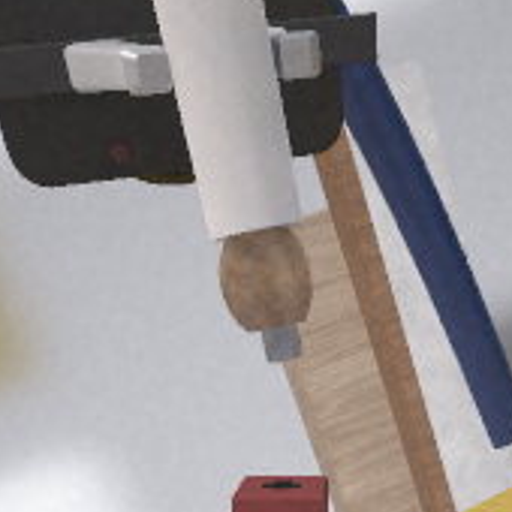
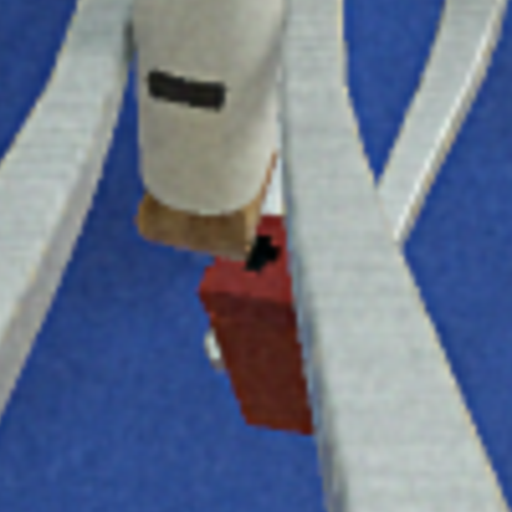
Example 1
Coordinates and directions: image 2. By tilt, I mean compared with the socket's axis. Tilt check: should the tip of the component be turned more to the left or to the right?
right
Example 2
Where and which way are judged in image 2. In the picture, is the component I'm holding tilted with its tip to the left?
Yes
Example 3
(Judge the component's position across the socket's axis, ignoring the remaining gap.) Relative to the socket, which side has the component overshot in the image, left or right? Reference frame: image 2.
Left
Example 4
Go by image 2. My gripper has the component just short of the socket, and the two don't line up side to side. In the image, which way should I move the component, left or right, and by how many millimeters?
Right, 5.6 mm
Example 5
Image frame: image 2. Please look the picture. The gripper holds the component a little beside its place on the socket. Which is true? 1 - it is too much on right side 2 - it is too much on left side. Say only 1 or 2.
2
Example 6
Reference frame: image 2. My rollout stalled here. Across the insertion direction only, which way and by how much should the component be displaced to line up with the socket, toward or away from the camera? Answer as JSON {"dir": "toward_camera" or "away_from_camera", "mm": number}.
{"dir": "away_from_camera", "mm": 8.9}
